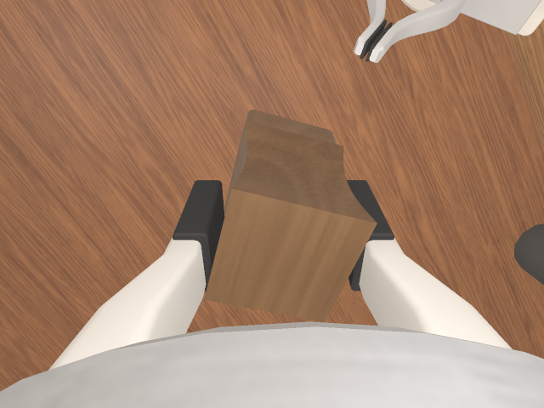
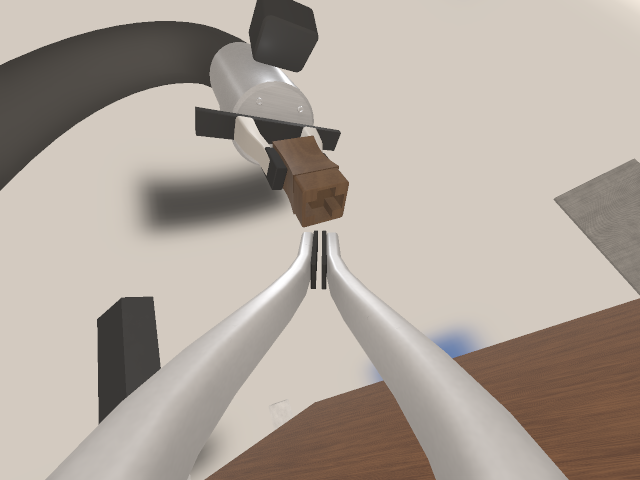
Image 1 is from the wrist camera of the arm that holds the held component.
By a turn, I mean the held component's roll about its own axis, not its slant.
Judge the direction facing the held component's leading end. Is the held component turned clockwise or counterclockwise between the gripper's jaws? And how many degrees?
counterclockwise, 15°

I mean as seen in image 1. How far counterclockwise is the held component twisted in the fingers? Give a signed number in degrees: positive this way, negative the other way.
-15

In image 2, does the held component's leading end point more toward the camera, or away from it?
toward
